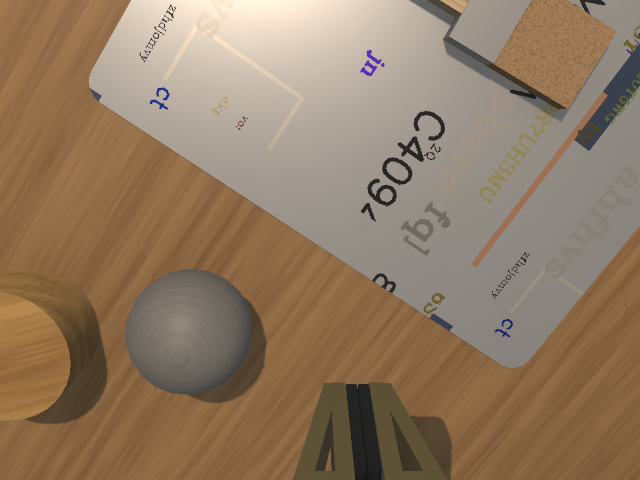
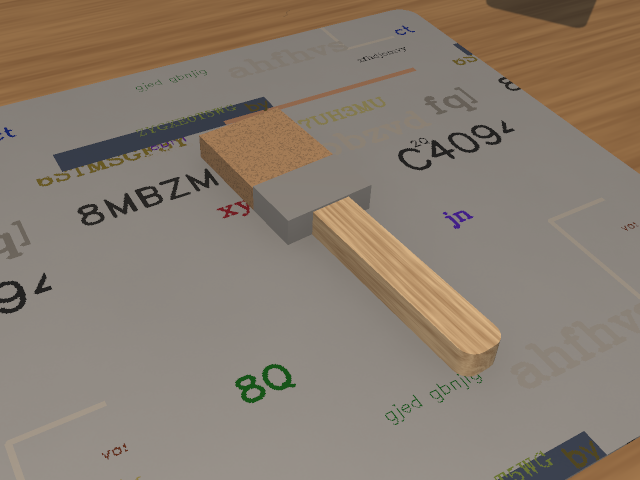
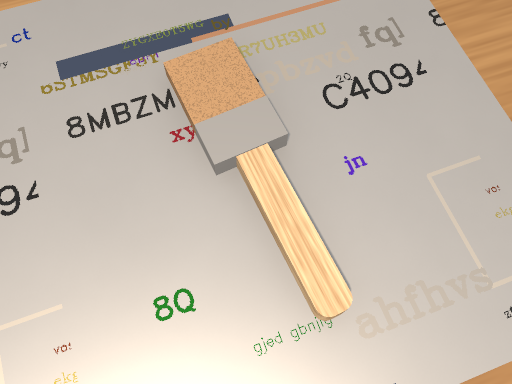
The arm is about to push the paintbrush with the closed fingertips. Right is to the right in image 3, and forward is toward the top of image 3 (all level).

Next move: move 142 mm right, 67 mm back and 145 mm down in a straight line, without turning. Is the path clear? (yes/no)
yes
